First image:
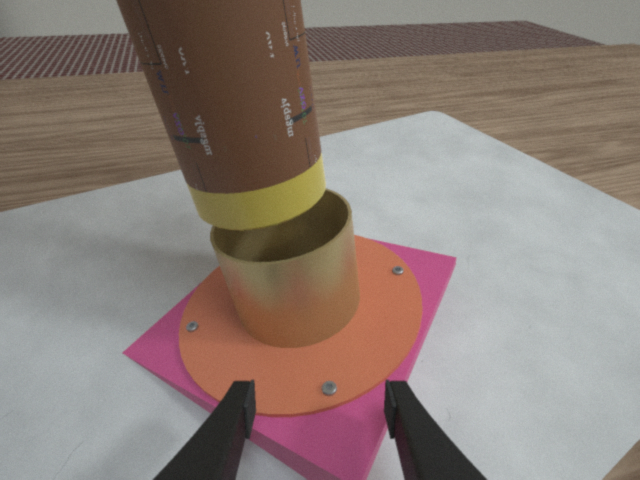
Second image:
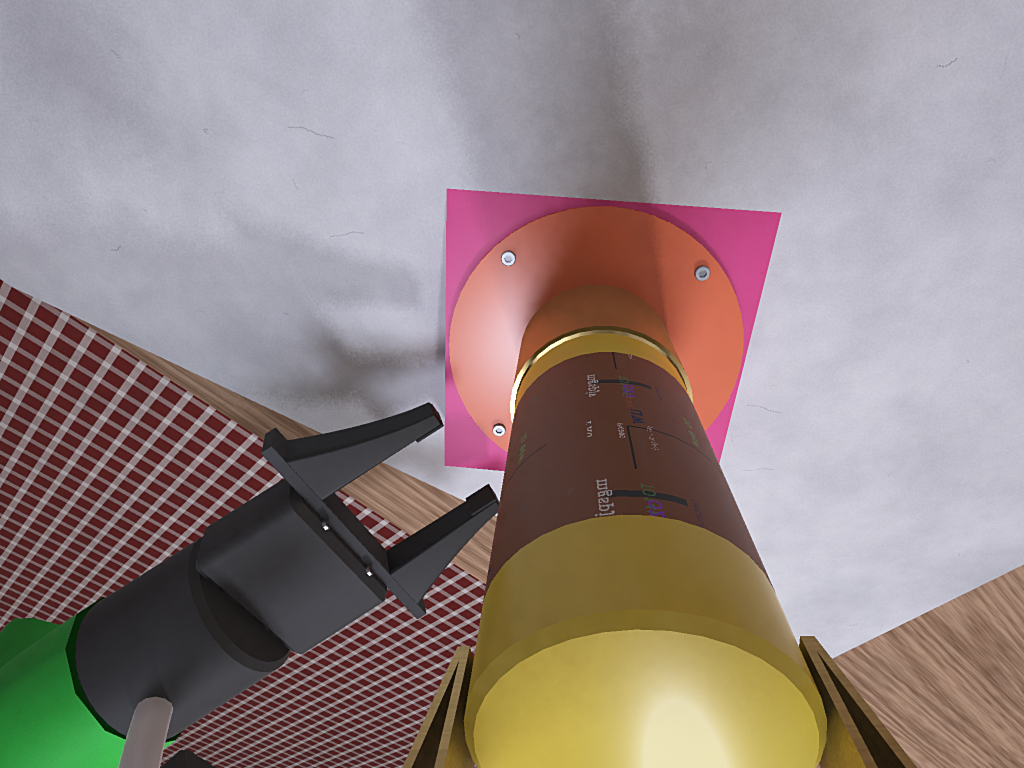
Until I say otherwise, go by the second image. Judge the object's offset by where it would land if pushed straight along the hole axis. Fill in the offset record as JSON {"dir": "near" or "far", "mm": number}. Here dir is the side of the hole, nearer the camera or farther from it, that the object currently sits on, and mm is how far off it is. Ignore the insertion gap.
{"dir": "near", "mm": 6.8}
